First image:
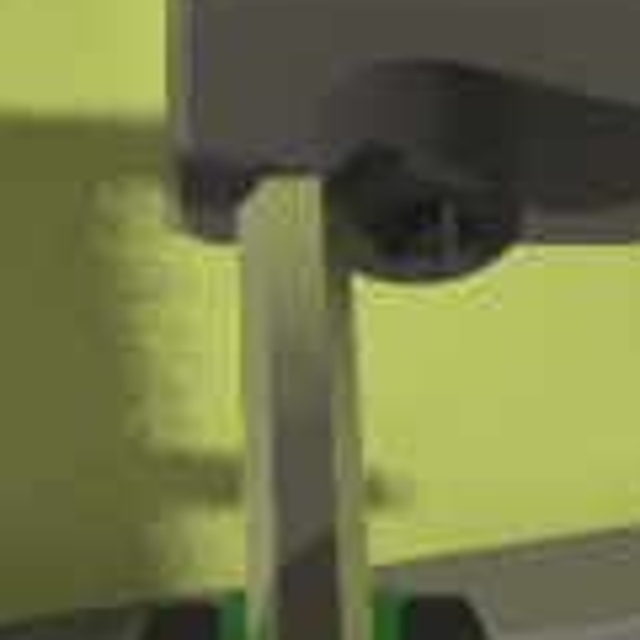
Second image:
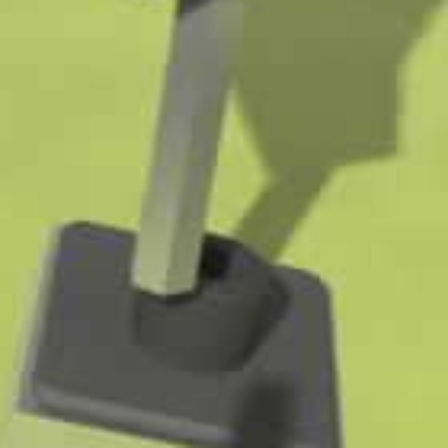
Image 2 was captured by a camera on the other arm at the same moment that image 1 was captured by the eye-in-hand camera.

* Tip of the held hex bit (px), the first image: (292, 204)
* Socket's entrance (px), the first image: (421, 232)
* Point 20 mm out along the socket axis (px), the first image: (439, 489)
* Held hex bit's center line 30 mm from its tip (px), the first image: (308, 595)
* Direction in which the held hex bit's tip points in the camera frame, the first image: [-0.03, -0.73, 0.68]
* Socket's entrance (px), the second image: (212, 261)
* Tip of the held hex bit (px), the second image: (161, 280)
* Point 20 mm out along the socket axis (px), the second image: (257, 101)
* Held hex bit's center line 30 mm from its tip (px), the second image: (206, 18)
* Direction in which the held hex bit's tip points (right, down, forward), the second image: [-0.17, 0.91, 0.38]
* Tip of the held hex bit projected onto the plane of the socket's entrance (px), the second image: (158, 293)
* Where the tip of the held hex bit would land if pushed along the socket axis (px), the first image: (291, 185)

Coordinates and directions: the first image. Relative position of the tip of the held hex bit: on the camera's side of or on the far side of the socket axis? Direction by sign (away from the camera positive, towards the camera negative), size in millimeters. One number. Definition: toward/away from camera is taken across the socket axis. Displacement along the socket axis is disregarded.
-6.5

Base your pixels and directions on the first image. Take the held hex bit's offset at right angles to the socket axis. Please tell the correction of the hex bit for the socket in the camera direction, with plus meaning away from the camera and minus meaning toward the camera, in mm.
+6.5 mm

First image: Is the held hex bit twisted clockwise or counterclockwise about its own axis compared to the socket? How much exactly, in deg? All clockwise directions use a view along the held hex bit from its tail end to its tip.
Counterclockwise, 3°

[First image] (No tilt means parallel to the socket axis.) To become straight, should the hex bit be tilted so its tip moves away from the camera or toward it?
It should be tilted so its tip moves toward the camera.

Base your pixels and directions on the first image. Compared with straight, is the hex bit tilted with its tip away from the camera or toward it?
It's tilted with its tip away from the camera.
